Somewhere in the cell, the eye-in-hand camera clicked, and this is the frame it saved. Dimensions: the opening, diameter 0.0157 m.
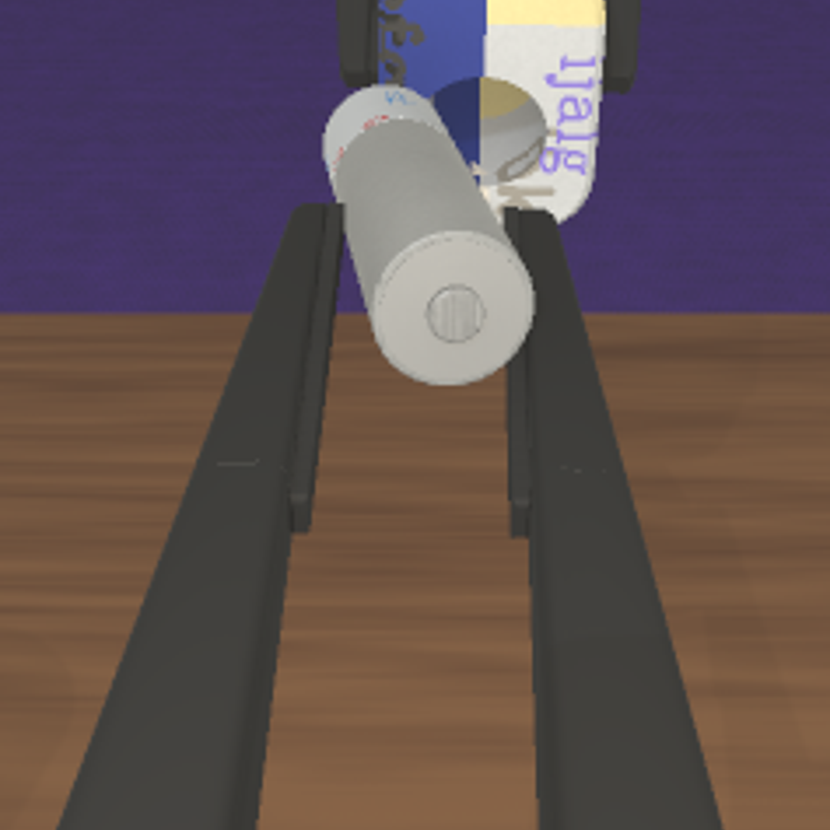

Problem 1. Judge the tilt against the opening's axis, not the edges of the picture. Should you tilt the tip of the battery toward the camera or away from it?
toward
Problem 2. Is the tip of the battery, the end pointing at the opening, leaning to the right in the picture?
No
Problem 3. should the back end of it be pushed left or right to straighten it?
left
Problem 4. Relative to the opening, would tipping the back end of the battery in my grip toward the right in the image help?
No
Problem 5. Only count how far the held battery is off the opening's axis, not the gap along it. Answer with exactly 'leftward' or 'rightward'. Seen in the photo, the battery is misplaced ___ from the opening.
leftward
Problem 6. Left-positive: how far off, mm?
11 mm
